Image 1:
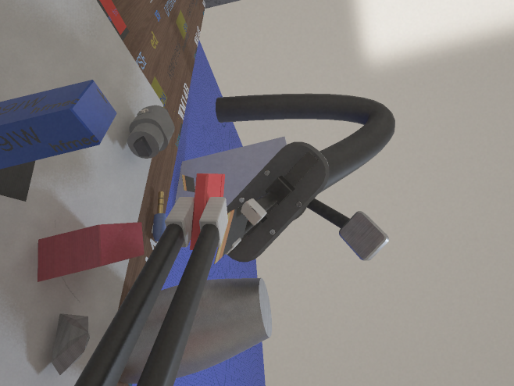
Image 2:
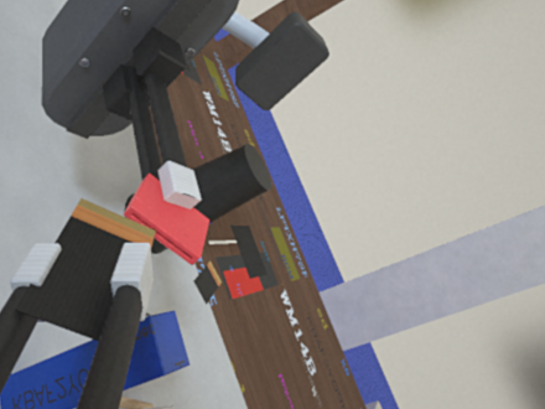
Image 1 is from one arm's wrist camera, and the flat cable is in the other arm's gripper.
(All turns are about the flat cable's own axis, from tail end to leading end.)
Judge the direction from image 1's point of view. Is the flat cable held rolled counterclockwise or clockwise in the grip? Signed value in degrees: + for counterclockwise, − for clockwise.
29
